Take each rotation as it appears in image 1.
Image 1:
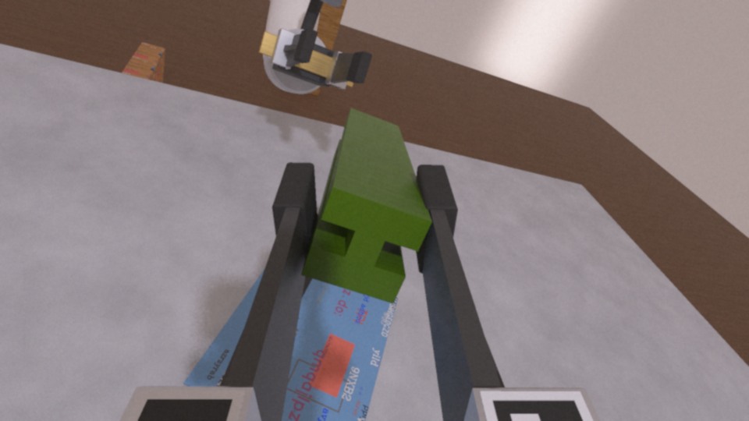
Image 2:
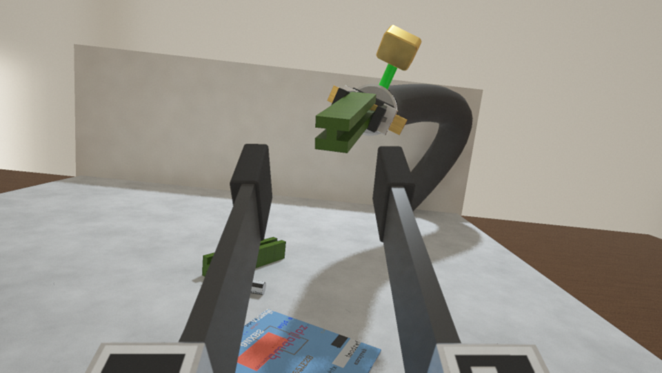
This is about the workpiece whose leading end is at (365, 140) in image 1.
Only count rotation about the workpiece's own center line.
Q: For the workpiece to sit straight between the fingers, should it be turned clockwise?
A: No
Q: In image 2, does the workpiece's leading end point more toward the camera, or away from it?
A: Toward
